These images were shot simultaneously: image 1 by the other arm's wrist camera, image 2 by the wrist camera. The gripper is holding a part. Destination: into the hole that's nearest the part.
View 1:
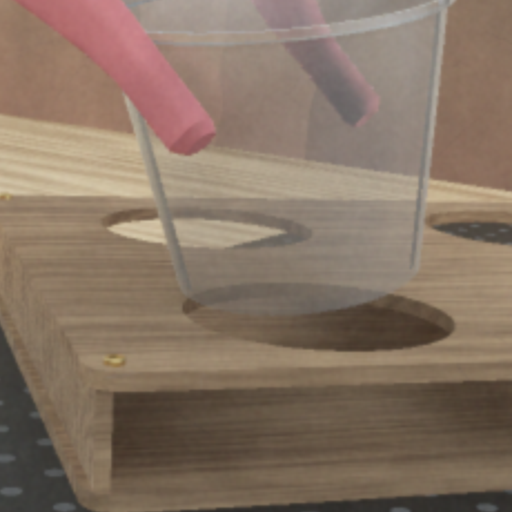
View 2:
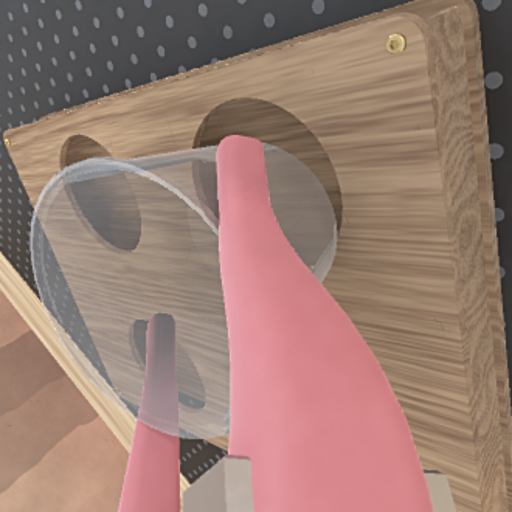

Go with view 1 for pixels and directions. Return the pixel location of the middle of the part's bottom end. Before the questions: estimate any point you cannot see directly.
[299, 269]
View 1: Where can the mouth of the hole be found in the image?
[319, 313]
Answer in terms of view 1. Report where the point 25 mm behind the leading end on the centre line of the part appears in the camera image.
[289, 153]
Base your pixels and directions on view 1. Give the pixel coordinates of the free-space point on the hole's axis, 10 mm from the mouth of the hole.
[322, 266]
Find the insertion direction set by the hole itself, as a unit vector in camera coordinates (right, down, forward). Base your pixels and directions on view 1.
[-0.07, 0.96, 0.27]
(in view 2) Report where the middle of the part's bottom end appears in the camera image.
[254, 226]
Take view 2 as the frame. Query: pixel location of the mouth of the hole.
[258, 191]
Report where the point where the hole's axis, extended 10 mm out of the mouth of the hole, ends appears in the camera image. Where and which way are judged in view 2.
[237, 205]
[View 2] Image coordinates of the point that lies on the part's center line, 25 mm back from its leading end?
[208, 258]
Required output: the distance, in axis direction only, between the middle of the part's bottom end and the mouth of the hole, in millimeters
7.7 mm
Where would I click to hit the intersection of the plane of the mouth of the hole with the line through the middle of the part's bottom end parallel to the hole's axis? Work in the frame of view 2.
[270, 215]
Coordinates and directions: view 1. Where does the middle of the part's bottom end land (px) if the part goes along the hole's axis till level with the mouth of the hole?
[296, 304]
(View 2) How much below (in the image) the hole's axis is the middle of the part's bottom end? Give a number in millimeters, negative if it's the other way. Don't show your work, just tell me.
+8.1
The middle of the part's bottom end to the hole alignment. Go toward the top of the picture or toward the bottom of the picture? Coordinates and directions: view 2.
up
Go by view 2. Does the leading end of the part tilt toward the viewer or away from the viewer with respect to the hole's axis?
away
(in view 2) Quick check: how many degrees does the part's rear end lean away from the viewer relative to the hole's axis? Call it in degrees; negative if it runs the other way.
-12
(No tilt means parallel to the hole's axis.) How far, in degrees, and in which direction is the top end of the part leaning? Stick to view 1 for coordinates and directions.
8° to the left
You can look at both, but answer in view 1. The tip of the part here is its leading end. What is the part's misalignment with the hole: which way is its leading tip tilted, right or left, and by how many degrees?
Right, 8 degrees
